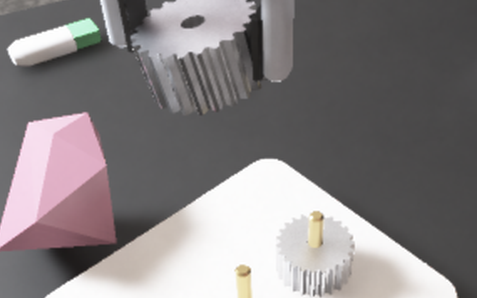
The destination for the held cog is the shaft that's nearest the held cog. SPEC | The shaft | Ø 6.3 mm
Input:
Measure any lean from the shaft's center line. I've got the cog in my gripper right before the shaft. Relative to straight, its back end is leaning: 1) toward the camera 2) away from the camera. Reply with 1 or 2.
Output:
2
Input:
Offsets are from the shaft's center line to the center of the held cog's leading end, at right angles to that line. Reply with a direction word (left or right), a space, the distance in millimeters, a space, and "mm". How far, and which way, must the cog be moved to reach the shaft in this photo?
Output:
right 5 mm
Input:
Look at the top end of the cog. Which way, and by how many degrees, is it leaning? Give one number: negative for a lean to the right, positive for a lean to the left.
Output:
+11.4°
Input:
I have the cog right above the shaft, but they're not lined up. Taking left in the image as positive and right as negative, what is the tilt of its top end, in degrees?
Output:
11.4°
